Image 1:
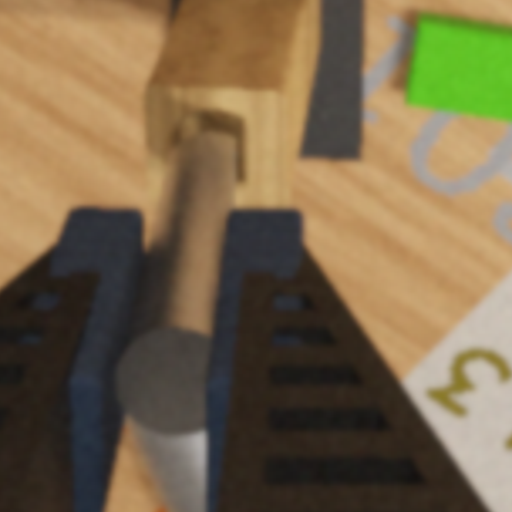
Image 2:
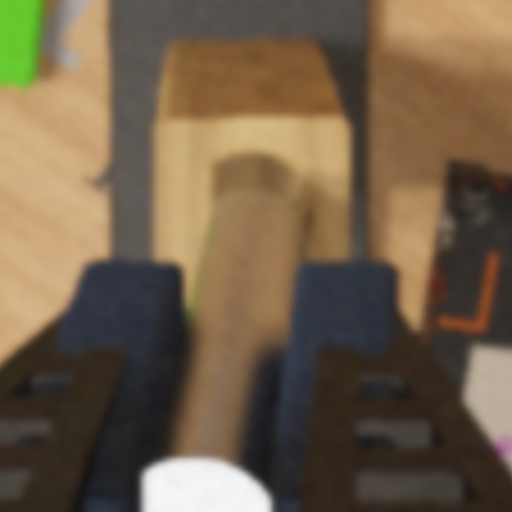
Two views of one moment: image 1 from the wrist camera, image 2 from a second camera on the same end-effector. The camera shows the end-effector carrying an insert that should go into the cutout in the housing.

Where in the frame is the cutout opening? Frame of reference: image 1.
(216, 151)
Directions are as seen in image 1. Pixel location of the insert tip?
(210, 174)
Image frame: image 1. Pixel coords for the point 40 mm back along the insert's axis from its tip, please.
(182, 345)
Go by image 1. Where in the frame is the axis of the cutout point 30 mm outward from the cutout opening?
(171, 299)
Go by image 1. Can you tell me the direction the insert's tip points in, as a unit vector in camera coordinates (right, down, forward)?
[-0.01, -0.23, 0.97]
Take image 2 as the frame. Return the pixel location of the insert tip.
(248, 245)
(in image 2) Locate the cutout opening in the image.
(252, 213)
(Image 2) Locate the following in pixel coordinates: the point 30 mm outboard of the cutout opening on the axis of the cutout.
(261, 307)
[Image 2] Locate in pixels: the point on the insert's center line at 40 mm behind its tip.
(204, 484)
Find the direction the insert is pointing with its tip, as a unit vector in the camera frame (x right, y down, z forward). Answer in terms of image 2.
[-0.01, -0.23, 0.97]
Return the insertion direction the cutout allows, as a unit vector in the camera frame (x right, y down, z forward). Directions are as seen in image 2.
[-0.11, -0.07, 0.99]
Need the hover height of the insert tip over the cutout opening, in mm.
7.1 mm
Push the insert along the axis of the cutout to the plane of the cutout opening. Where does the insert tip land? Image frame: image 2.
(247, 225)
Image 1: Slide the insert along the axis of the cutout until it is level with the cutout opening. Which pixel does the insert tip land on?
(219, 143)
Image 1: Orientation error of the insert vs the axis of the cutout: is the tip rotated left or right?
left
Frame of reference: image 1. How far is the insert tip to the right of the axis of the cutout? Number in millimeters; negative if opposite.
+0.2
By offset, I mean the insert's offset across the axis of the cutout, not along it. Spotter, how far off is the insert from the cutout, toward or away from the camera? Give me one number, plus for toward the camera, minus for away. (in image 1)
+1.3 mm
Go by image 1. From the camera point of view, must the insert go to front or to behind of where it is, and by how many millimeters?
To behind, 1.3 mm
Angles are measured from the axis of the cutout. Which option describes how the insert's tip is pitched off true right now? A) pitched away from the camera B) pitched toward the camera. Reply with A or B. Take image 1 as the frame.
A
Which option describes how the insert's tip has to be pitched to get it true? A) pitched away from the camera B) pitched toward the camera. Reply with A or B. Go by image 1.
B
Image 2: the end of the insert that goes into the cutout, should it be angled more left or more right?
left
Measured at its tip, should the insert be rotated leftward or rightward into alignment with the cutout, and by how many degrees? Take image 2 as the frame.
Leftward, 5.7°
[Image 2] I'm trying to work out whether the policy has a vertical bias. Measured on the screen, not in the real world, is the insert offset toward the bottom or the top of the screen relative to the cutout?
Bottom
